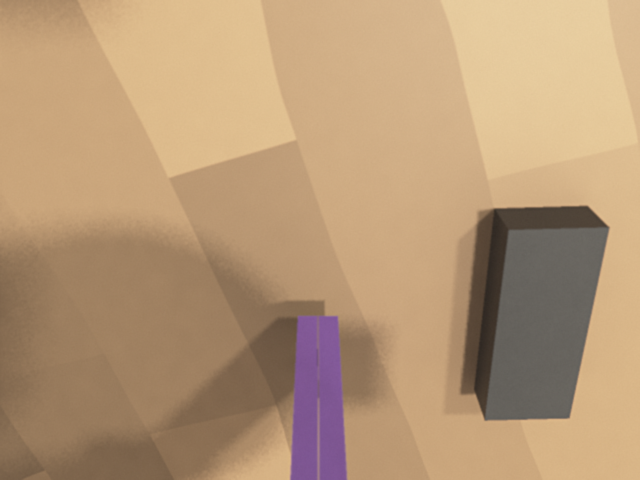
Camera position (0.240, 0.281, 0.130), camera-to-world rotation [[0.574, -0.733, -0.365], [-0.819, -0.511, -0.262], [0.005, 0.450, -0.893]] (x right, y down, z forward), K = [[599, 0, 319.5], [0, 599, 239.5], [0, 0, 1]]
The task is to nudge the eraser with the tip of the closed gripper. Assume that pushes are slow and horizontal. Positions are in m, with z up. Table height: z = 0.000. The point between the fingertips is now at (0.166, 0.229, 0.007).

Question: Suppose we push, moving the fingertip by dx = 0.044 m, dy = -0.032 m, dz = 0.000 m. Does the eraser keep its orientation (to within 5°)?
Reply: No.

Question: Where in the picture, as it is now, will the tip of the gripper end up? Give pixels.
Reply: (532, 281)

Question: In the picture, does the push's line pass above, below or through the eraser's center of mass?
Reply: Above it

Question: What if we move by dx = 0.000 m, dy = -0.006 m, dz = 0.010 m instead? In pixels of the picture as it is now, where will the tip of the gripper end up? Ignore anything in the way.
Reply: (339, 379)
